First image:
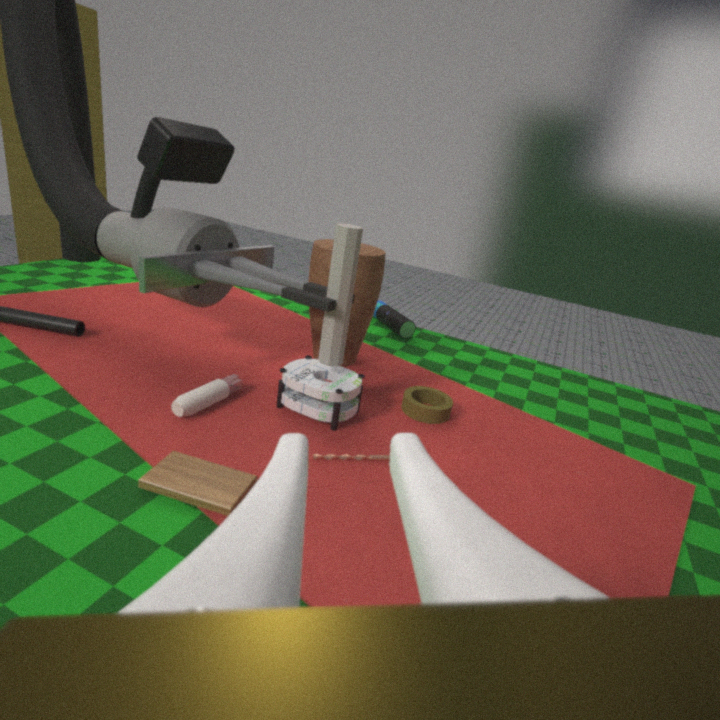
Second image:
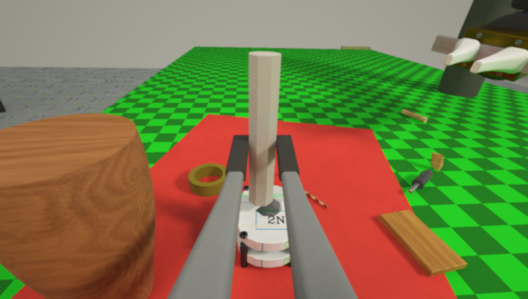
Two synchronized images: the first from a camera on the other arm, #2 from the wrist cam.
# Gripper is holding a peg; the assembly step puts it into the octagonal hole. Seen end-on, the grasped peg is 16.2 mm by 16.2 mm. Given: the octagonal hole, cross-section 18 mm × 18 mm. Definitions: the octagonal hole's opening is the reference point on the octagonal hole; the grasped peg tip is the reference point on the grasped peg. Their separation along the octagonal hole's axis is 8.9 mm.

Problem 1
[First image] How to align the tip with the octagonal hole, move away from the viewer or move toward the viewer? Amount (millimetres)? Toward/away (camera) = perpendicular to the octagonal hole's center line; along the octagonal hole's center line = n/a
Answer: toward, 5.6 mm
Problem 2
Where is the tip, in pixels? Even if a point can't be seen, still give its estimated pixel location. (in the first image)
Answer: (330, 361)
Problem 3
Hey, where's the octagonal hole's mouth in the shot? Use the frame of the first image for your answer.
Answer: (326, 375)
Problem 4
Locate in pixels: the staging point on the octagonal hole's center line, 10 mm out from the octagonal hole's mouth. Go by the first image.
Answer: (328, 362)
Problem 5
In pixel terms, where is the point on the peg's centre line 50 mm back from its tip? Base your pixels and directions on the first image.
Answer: (340, 293)
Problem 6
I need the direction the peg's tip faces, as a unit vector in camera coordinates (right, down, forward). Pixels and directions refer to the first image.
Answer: [-0.15, 0.91, 0.39]
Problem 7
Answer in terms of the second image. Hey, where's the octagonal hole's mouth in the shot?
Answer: (268, 206)
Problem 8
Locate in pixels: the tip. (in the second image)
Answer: (260, 197)
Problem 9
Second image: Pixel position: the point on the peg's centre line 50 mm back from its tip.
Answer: (262, 133)
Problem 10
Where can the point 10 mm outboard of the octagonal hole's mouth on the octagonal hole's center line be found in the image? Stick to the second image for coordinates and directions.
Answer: (268, 195)
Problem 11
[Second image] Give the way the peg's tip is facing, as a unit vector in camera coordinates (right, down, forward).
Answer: [-0.03, 0.88, 0.47]
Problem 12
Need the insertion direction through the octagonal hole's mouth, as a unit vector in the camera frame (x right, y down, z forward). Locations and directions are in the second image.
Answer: [-0.03, 0.88, 0.48]
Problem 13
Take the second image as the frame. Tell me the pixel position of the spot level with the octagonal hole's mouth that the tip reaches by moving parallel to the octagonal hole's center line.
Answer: (260, 207)
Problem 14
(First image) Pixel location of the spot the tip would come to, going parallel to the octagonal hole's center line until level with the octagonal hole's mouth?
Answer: (328, 372)
